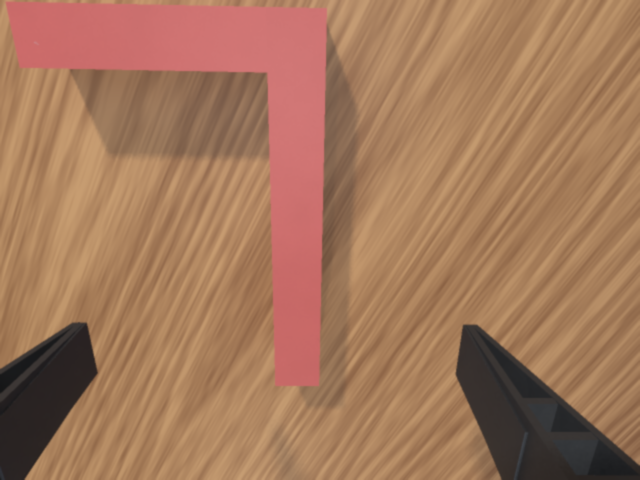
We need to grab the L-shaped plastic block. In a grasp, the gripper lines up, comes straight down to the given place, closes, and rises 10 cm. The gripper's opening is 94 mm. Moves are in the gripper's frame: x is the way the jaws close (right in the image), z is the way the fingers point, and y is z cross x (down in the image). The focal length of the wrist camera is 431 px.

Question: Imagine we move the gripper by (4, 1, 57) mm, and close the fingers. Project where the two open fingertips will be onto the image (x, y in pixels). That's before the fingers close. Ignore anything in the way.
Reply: (176, 259) and (422, 261)

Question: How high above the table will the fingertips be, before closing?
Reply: 34 mm

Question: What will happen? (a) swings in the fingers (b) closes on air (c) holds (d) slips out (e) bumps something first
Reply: b
